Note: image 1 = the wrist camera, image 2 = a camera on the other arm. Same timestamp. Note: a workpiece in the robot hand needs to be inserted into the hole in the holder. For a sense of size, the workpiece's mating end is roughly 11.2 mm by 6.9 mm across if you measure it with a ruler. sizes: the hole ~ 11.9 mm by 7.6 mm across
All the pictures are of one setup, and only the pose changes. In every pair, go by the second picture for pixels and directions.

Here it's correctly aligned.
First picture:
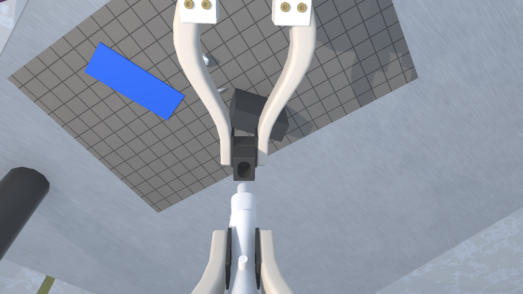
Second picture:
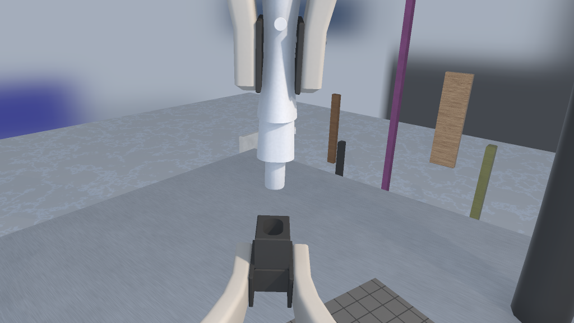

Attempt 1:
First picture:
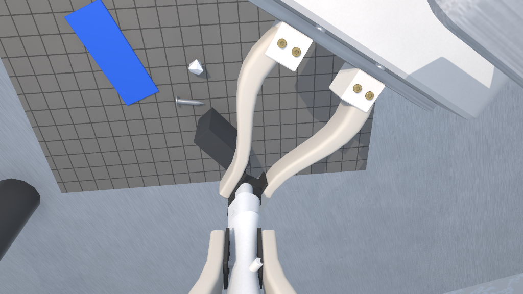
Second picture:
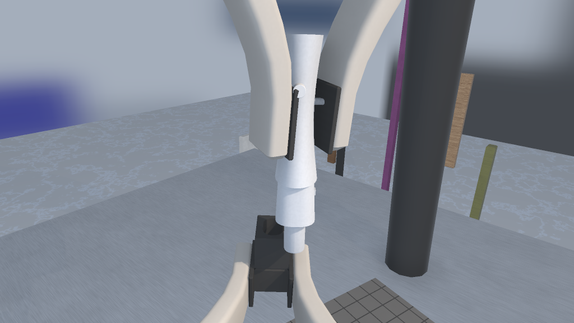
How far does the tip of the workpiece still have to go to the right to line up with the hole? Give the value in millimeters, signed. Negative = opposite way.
-7.7

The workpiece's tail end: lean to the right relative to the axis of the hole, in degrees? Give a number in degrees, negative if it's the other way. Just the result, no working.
-2

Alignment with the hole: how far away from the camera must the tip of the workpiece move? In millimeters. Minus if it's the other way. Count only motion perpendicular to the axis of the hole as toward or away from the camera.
+12.7
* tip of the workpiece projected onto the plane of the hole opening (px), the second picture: (293, 247)

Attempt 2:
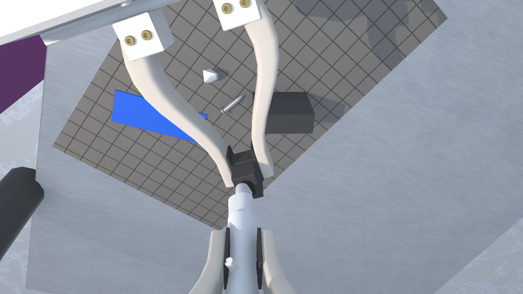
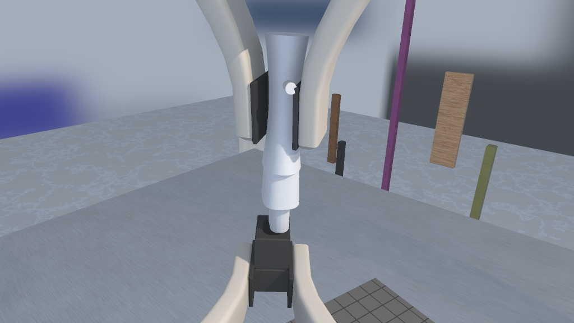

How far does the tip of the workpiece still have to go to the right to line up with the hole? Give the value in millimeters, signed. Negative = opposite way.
-2.0

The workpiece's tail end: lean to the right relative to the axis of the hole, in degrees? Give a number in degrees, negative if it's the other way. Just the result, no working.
0

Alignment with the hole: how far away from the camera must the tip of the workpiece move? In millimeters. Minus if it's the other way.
+0.1
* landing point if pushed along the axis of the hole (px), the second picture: (278, 226)

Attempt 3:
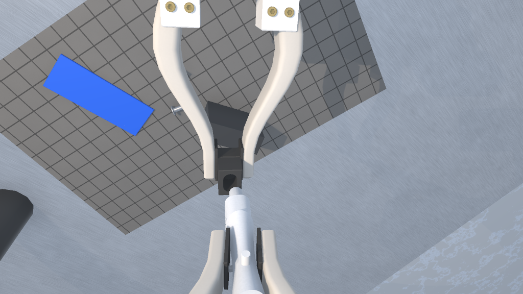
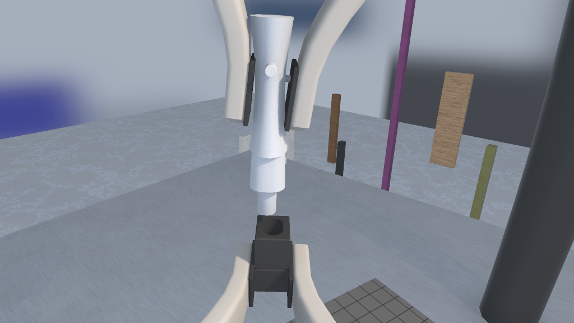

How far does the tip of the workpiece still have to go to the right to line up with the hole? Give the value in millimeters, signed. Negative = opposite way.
+2.6

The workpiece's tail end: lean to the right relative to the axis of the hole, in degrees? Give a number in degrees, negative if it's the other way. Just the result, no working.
0

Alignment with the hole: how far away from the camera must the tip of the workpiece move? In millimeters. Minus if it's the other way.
-3.9
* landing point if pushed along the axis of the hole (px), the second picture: (266, 220)

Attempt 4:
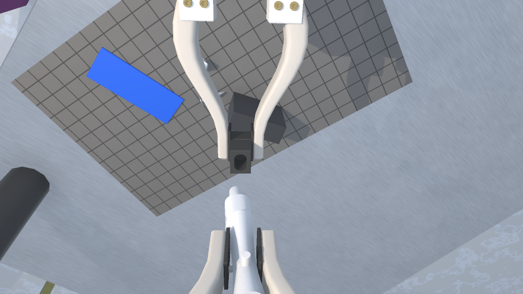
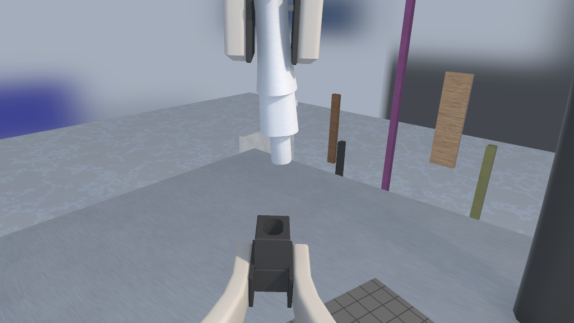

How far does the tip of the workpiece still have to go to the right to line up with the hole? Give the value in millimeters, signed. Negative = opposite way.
-2.1

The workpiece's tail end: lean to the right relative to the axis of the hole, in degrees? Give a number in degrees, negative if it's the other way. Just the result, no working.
-6

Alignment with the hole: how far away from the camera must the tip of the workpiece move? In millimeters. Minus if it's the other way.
-2.2
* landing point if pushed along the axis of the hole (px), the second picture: (278, 223)
